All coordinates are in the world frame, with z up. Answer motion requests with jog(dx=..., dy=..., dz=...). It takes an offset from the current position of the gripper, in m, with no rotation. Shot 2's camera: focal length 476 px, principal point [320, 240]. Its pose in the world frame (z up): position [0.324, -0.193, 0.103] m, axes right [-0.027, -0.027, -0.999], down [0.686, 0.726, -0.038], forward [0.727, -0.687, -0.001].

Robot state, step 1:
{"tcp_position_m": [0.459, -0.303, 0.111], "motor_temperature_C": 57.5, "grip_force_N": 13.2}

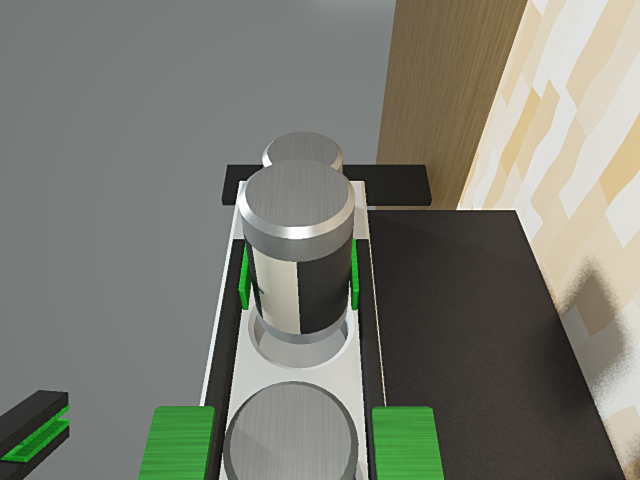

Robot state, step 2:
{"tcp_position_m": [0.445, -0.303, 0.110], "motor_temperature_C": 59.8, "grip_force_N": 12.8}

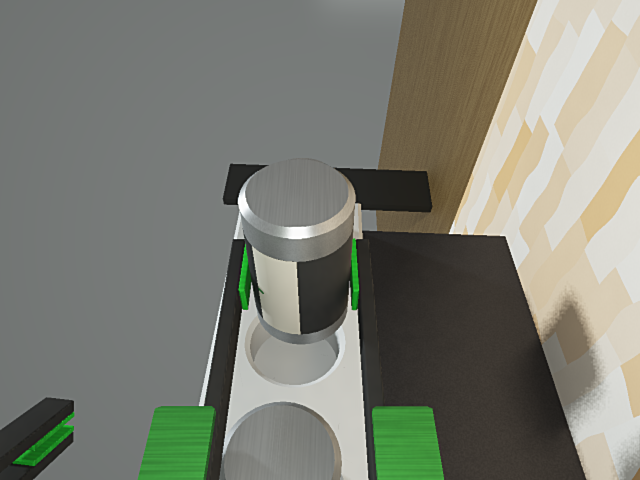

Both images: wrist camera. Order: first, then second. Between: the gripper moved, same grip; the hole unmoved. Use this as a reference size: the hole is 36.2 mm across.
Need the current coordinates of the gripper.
[0.445, -0.303, 0.110]

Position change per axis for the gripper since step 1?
[-0.014, 0.000, -0.001]

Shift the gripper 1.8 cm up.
jog(dx=0.000, dy=0.000, dz=0.018)
